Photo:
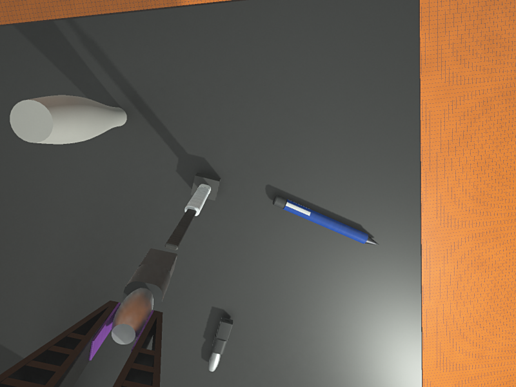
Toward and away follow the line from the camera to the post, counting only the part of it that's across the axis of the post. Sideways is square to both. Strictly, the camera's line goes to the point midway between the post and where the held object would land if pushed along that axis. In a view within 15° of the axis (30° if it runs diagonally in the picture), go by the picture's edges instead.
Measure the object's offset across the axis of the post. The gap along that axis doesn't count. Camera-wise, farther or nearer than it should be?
Nearer

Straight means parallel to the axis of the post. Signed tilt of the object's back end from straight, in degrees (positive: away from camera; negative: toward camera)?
-3°
